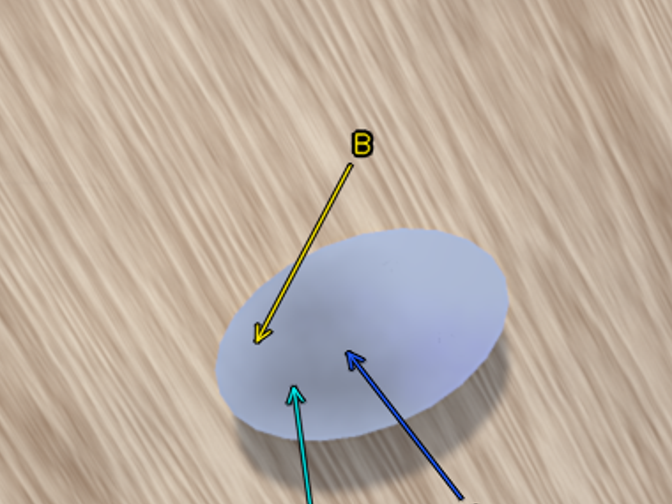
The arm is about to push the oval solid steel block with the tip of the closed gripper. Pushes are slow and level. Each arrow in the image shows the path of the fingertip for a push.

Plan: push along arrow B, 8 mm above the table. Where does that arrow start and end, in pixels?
From (350, 165) to (257, 340)

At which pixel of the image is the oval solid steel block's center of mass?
(358, 335)

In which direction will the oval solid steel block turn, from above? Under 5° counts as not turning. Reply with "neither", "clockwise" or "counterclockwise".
counterclockwise
